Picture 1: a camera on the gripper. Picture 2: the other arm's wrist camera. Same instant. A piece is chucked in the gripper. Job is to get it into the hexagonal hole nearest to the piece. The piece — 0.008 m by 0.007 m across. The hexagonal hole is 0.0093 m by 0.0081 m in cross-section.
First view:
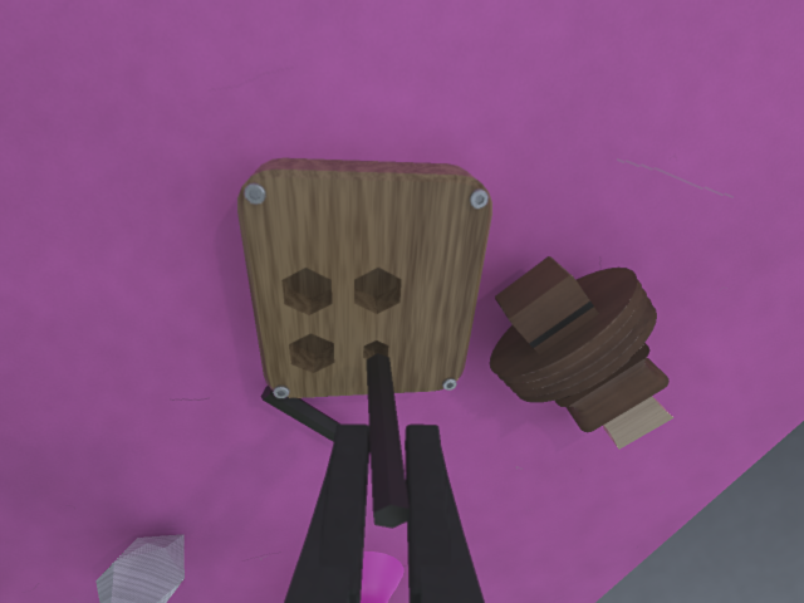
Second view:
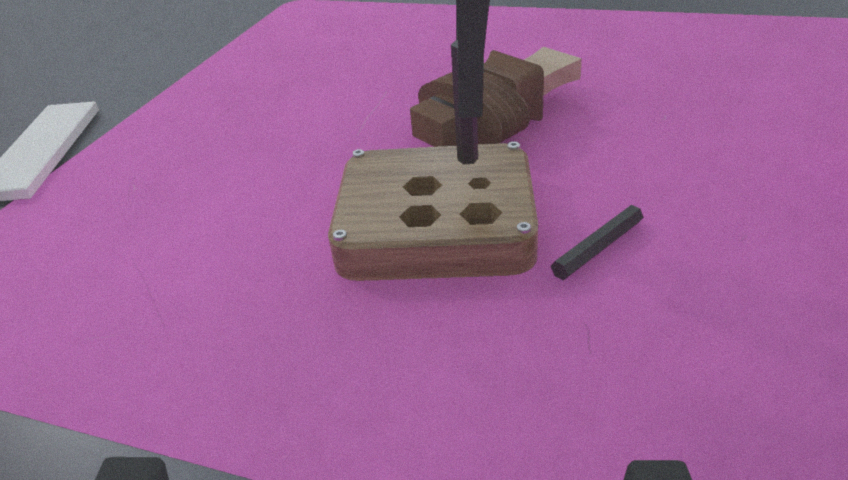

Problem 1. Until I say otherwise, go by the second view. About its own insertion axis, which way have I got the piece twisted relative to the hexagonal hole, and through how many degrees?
Counterclockwise, through 5 degrees.
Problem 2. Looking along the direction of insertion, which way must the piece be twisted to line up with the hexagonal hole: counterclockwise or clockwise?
clockwise
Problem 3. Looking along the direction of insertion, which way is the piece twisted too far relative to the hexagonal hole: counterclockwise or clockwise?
counterclockwise
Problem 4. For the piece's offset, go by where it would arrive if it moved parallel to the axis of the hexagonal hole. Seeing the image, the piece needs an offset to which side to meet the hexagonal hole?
The right
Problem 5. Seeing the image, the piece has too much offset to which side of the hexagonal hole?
The left
